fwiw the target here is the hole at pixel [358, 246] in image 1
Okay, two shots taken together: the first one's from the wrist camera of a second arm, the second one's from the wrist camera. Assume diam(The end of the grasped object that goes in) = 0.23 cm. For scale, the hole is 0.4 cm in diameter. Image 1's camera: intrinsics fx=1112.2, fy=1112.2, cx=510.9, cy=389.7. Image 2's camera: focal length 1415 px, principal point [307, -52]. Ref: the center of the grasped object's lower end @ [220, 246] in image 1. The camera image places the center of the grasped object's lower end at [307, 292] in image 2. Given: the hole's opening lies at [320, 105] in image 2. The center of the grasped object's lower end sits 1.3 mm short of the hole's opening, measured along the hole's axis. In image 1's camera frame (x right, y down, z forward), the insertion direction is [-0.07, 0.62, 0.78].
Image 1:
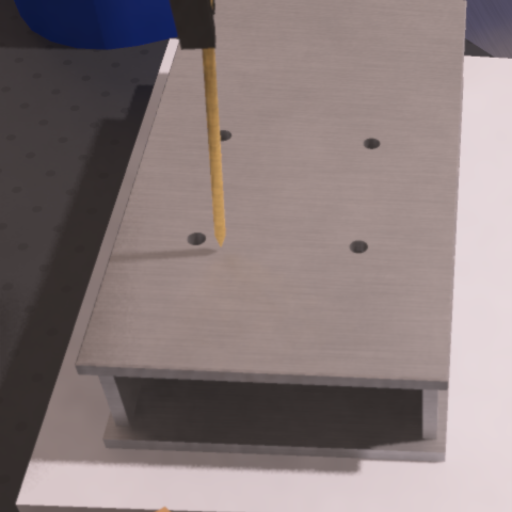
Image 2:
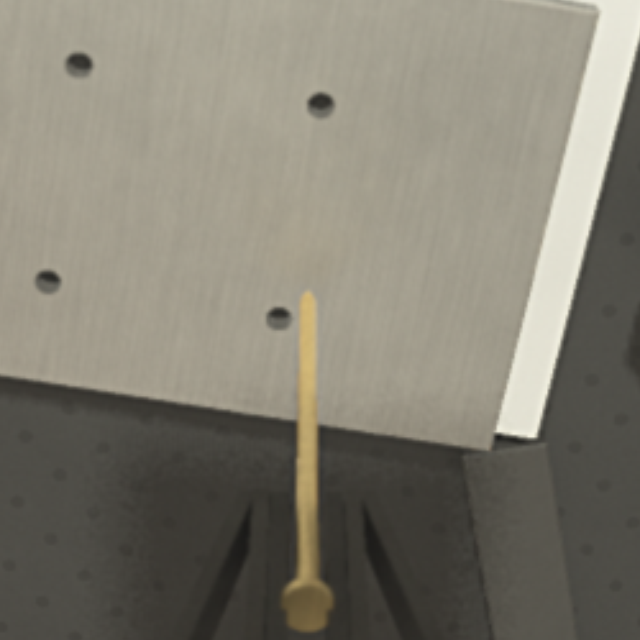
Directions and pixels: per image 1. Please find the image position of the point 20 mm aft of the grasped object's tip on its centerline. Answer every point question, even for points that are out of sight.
[216, 172]
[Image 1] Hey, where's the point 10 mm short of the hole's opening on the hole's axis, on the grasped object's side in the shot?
[356, 212]
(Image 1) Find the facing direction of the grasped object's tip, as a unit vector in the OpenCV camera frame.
[-0.15, 0.63, 0.76]
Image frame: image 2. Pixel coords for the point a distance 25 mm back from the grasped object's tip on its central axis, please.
[307, 375]
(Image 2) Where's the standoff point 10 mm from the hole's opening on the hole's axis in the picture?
[321, 134]
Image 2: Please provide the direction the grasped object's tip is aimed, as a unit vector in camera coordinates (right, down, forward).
[0.00, -0.19, 0.98]
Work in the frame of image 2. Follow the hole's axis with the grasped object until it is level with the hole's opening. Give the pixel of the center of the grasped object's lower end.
[307, 287]
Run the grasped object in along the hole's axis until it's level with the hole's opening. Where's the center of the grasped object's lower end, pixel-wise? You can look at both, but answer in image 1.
[221, 251]
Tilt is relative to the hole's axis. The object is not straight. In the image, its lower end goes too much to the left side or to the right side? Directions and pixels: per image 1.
left
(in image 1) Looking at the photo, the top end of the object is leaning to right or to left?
right
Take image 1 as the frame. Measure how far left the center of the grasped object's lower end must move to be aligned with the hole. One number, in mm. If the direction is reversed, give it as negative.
-29
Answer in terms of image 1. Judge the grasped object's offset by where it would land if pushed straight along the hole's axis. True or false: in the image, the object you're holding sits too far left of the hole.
True
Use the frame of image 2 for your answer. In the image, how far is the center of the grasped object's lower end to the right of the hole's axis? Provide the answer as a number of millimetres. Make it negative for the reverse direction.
-2
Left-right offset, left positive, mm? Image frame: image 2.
2 mm
